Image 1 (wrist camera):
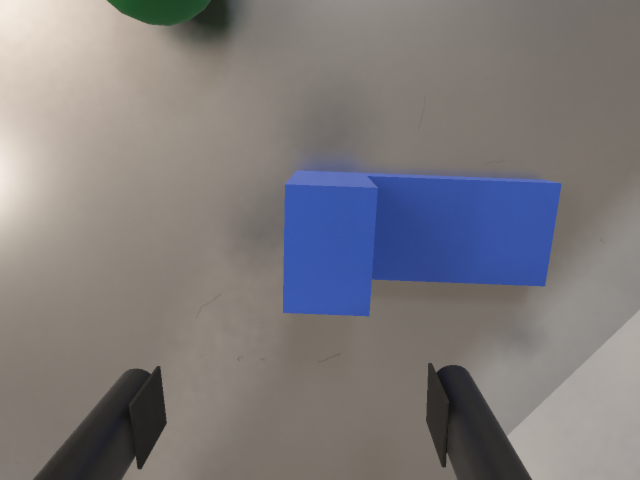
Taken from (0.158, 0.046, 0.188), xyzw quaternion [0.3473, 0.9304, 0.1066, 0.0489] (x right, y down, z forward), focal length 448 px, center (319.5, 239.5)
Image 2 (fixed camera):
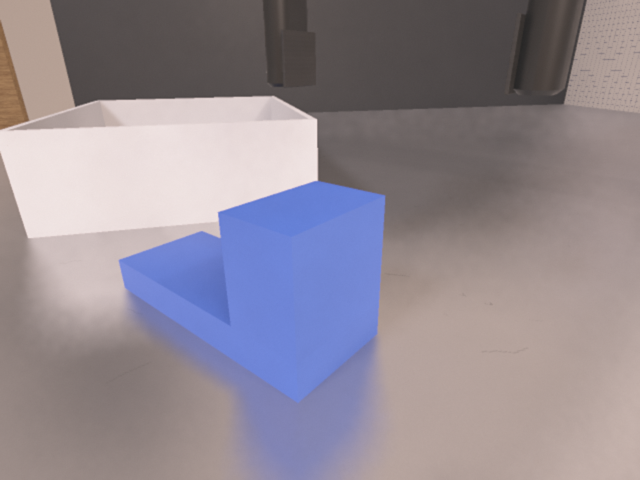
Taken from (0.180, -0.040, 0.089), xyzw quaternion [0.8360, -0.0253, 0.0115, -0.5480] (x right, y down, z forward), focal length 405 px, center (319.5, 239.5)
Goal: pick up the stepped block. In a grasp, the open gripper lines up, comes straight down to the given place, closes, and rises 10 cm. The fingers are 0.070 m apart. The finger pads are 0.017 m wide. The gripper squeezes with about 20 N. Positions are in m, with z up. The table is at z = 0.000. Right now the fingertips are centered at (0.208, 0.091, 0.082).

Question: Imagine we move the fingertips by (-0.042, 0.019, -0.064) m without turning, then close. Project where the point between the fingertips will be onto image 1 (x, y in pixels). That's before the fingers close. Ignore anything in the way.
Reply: (416, 273)

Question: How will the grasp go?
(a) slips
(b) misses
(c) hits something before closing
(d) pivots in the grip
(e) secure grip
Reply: c
